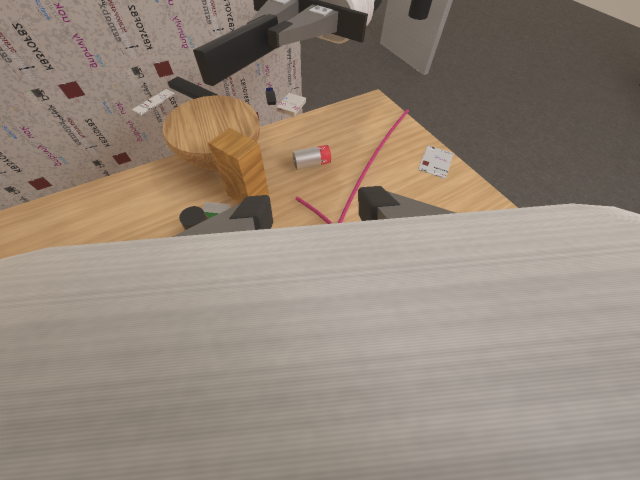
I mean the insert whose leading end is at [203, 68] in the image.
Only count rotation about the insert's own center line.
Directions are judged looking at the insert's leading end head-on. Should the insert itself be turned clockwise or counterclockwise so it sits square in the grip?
clockwise
